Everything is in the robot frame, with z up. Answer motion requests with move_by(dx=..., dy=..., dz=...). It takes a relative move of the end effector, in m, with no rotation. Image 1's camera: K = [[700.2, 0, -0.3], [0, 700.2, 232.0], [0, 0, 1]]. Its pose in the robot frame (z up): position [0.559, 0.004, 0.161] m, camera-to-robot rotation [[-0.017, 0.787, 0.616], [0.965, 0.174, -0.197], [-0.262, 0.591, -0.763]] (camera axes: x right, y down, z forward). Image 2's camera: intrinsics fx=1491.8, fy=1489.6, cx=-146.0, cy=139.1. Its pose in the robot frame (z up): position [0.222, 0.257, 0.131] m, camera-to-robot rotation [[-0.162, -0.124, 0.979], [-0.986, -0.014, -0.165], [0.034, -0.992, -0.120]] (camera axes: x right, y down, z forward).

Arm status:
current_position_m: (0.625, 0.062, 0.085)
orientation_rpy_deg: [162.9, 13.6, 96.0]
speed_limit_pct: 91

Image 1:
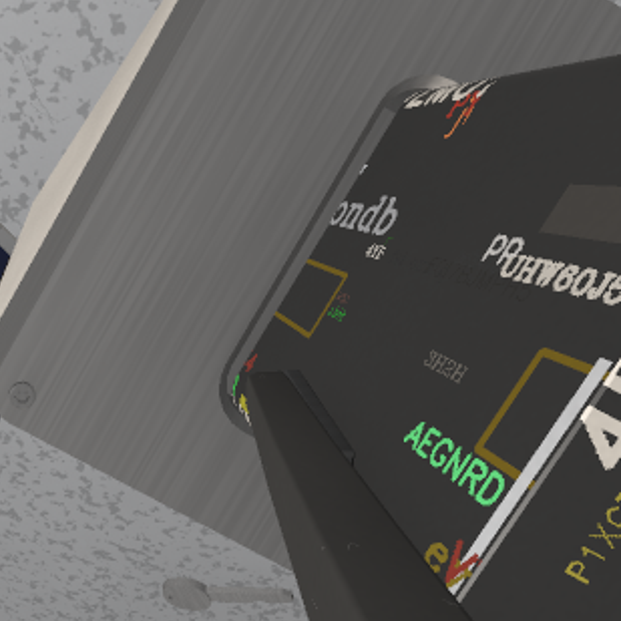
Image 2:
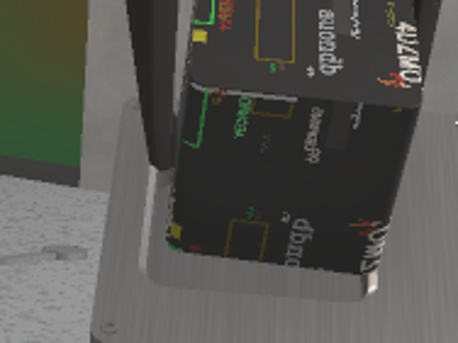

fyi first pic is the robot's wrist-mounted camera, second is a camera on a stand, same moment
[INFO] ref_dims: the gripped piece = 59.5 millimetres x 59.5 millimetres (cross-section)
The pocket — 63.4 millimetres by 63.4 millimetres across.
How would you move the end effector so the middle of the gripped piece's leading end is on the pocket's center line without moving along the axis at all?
move_by(dx=0.001, dy=0.003, dz=0.000)
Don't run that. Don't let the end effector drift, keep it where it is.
move_by(dx=0.000, dy=0.000, dz=0.000)
